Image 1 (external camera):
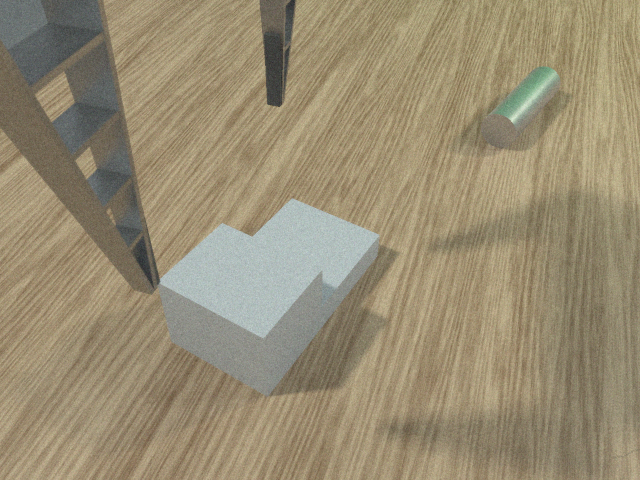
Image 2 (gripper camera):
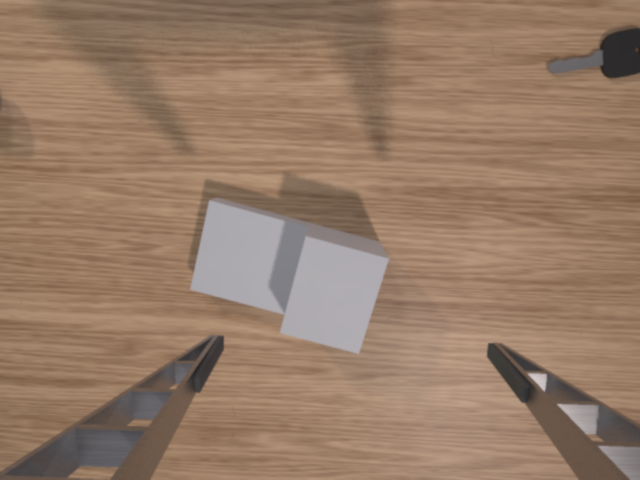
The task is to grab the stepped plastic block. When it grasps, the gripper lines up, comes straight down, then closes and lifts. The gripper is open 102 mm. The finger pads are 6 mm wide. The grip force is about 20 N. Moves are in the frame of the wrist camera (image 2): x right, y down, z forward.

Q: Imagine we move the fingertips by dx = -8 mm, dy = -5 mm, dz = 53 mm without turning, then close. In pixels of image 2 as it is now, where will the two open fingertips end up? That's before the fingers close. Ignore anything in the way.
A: [232, 308] and [430, 313]

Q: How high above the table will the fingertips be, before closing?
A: 48 mm

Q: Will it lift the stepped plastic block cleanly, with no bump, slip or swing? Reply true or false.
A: false
